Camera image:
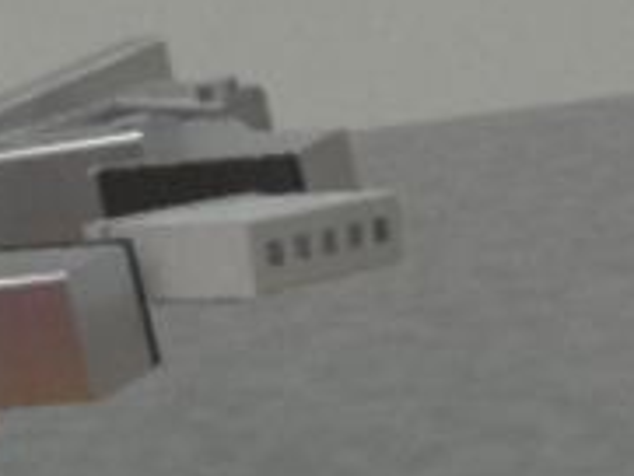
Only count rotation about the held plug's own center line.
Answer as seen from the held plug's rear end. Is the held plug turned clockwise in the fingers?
No

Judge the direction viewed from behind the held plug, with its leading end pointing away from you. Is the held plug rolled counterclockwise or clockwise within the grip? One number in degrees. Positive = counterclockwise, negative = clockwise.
11

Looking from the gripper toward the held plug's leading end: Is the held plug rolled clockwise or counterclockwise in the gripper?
Counterclockwise
